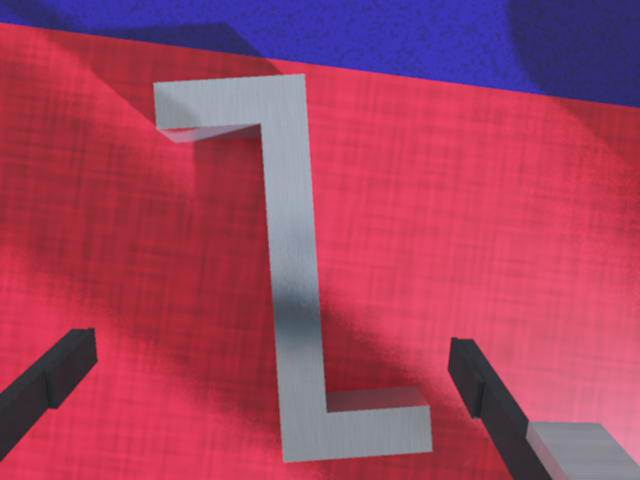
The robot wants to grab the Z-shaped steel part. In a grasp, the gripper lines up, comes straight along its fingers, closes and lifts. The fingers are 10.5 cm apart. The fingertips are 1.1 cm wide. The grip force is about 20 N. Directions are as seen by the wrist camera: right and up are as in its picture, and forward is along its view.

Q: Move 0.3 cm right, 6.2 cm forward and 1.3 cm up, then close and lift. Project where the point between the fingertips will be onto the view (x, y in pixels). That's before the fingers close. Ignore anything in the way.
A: [294, 286]

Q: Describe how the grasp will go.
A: The fingers miss it, and close on air.
